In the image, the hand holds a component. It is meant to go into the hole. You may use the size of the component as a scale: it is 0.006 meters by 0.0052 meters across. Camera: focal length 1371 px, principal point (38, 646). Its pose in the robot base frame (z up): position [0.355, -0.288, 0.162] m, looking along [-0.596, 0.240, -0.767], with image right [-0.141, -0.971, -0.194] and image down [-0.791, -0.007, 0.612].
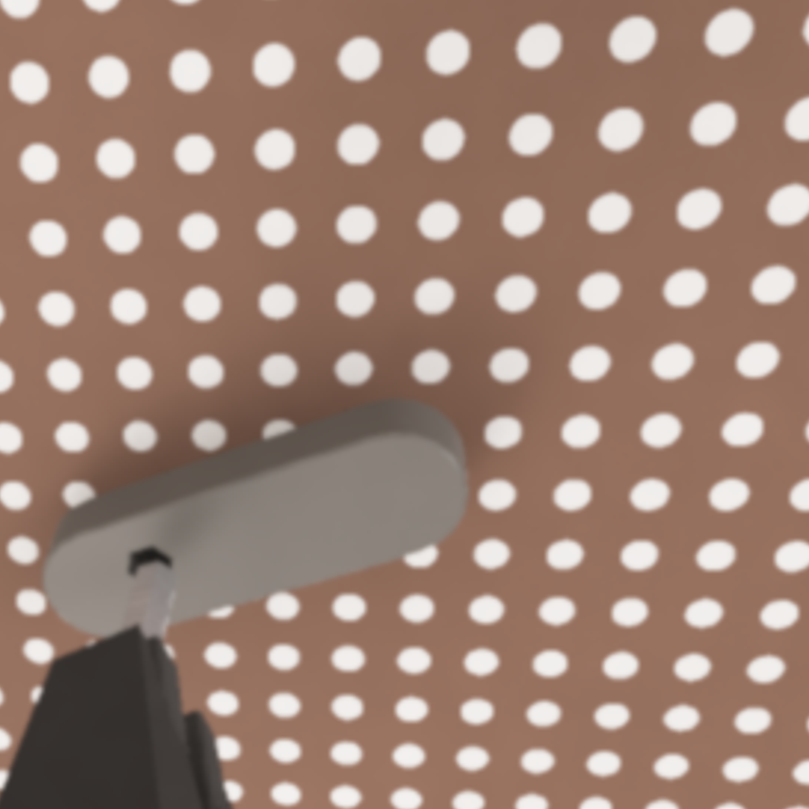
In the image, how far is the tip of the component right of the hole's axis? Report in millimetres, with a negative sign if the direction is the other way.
1.2
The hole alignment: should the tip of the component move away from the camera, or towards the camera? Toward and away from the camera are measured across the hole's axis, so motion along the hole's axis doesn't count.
Away
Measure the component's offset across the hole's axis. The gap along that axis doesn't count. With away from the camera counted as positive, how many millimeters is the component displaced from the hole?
-0.8 mm
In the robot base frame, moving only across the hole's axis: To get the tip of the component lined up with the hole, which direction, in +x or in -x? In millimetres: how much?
-x, 0.5 mm
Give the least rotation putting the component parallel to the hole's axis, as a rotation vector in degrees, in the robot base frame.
[2, 4, 0]
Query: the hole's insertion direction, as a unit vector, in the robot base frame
[0.00, 0.00, -1.00]
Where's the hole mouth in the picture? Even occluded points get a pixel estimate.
(149, 566)
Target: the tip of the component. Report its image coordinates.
(156, 576)
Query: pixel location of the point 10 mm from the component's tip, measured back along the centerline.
(144, 625)
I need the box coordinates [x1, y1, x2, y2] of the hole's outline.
[127, 546, 172, 585]
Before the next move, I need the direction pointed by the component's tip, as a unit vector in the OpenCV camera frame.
[0.22, -0.66, 0.72]
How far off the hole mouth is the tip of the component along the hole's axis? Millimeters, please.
3.2 mm
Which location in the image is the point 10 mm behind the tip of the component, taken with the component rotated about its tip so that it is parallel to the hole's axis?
(146, 621)
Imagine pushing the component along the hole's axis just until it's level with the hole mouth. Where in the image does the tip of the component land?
(159, 563)
